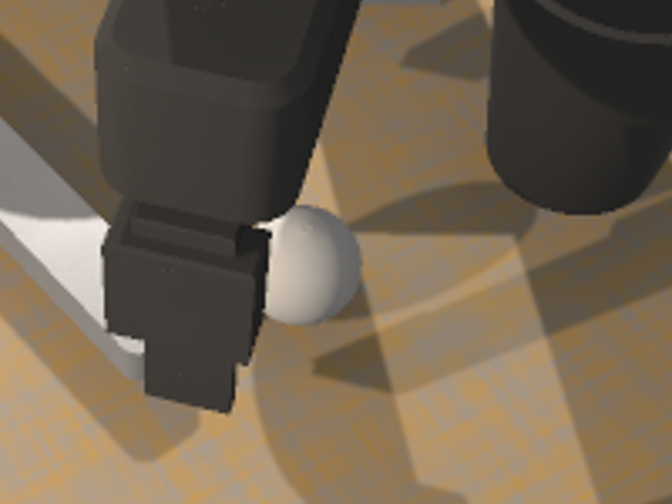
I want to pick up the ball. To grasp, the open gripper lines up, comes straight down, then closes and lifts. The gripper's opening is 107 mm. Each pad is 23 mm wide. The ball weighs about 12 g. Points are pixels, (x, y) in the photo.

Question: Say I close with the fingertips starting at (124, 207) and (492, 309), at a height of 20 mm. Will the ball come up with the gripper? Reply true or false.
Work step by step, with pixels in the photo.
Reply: Way in: clear.
The fingers overlap it by 14 mm from their tips.
Width at the pads: 32 mm
Once gripped, the pads press on it about 10° from head-on.
Weight: about 12 g
Center of mass: (301, 265), 1 mm horizontally from the middle of where it's gripped
The pads can hold that.
Answer: true
